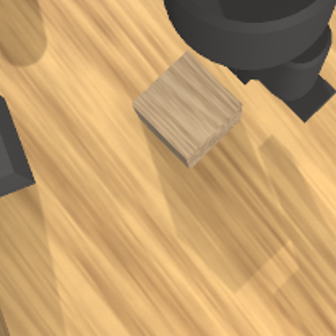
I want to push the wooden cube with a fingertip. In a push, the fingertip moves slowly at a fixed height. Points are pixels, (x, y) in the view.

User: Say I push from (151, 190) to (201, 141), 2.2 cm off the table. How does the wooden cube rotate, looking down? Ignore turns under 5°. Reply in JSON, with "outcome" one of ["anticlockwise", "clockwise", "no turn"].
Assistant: {"outcome": "anticlockwise"}
